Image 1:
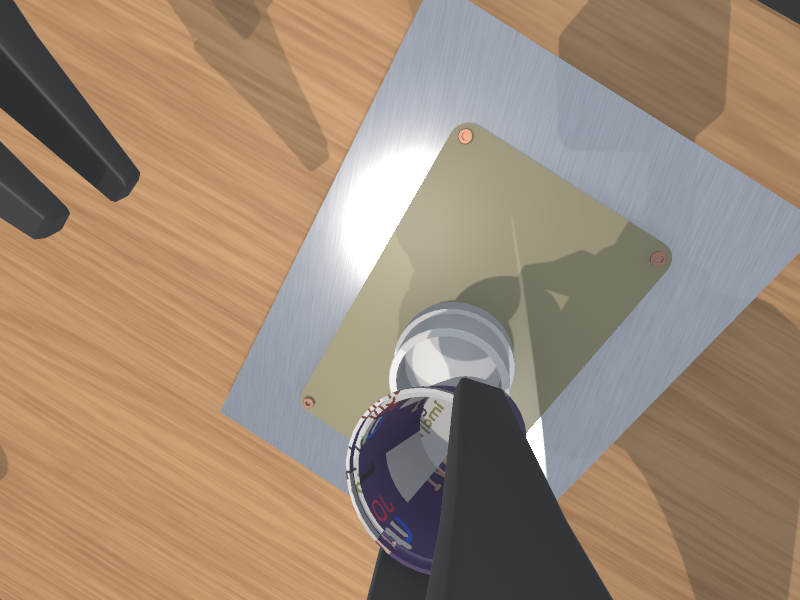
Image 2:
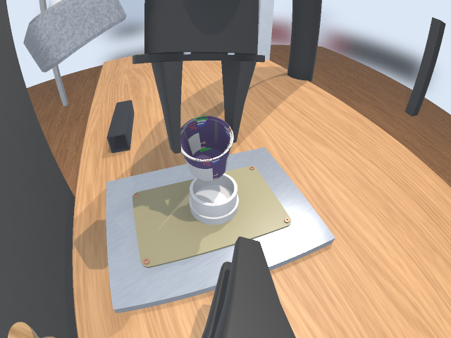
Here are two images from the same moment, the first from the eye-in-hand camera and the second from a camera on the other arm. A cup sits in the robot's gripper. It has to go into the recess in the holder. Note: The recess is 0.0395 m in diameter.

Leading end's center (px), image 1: (469, 431)
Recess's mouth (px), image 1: (447, 385)
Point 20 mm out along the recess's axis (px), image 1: (440, 414)
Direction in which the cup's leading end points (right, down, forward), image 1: [0.38, -0.01, 0.93]
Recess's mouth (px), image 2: (213, 187)
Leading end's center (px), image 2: (208, 163)
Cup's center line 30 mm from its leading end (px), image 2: (205, 144)
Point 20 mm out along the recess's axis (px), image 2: (213, 171)
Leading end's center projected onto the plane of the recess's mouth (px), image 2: (208, 180)
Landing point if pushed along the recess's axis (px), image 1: (473, 398)

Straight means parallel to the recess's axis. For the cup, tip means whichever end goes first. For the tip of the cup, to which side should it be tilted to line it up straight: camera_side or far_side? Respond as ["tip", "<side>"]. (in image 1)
["tip", "camera_side"]

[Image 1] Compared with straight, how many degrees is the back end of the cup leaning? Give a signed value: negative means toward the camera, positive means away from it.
-13.7°

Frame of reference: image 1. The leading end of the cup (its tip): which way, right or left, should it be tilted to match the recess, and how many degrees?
Left, 13.3°

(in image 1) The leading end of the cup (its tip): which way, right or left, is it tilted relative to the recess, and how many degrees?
Right, 13.3°

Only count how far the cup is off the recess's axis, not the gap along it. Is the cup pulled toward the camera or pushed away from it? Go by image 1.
pushed

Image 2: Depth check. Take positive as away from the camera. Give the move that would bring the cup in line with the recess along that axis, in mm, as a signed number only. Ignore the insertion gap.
-10

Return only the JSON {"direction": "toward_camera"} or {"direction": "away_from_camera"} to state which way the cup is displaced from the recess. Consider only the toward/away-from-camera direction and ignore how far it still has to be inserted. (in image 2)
{"direction": "away_from_camera"}

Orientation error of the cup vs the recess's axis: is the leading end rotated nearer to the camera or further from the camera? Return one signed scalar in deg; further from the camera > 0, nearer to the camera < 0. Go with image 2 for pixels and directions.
18.9

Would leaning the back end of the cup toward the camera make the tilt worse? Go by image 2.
Yes

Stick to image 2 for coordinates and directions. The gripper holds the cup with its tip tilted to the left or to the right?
The tip is tilted to the right.

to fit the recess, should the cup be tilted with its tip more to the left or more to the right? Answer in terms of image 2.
left
